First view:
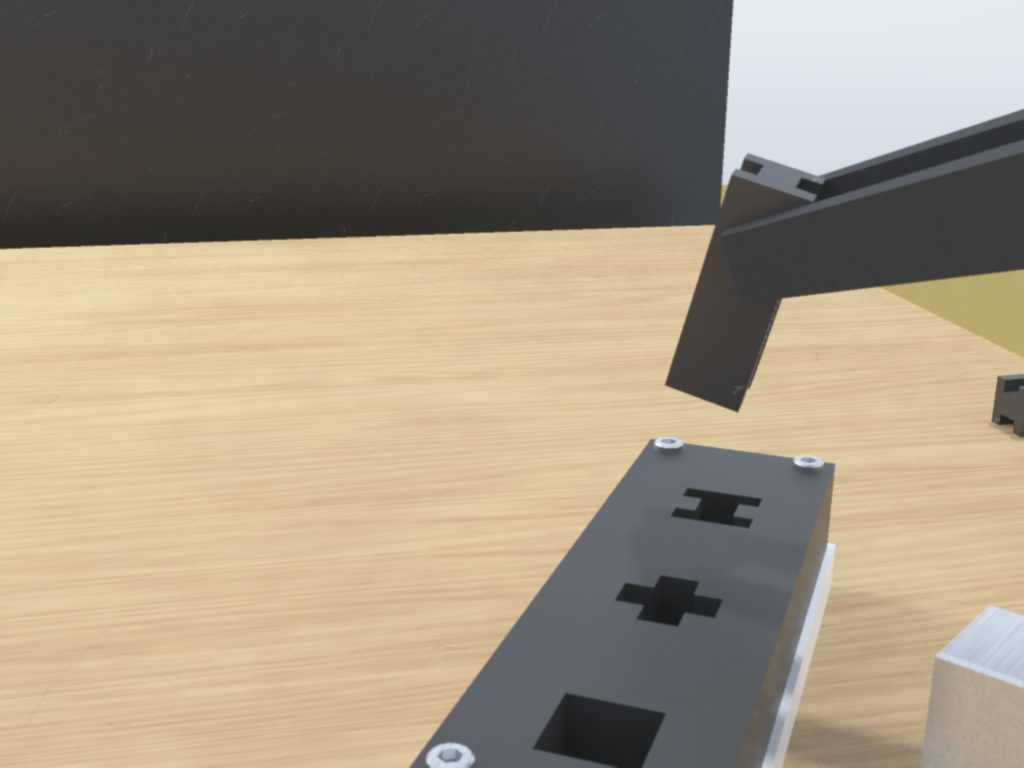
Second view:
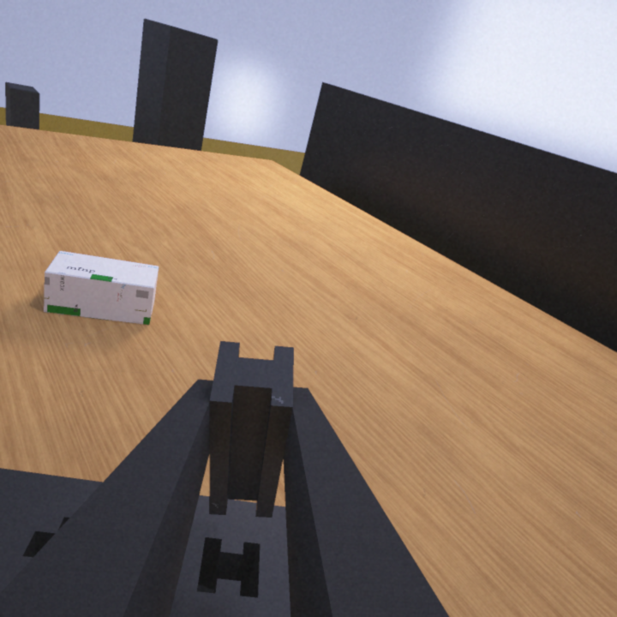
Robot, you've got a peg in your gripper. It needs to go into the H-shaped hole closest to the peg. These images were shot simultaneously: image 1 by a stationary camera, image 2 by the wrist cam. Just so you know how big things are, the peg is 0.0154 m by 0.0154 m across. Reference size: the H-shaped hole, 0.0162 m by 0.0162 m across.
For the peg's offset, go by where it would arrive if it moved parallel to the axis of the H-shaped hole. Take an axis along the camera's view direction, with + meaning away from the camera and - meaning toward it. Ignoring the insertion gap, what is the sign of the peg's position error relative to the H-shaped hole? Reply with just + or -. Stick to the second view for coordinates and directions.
+

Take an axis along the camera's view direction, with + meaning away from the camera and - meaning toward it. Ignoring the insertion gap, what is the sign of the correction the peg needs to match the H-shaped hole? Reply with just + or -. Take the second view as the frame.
-

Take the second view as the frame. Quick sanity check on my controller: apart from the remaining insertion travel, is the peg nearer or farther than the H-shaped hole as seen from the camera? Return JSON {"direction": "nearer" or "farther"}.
{"direction": "farther"}

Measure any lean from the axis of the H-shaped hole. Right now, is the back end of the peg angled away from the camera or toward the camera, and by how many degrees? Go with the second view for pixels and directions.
Toward the camera, 16 degrees

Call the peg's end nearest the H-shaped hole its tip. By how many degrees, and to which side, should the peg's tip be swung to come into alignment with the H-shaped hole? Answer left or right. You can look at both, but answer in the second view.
5 degrees, left

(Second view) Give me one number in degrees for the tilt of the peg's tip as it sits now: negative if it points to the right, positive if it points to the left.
-5°

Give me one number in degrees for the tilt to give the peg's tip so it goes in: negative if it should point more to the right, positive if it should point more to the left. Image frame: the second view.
+5°

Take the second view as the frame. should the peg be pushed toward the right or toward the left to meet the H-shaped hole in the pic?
toward the right

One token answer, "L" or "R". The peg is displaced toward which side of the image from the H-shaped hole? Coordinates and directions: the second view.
L

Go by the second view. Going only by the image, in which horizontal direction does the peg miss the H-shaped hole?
Leftward
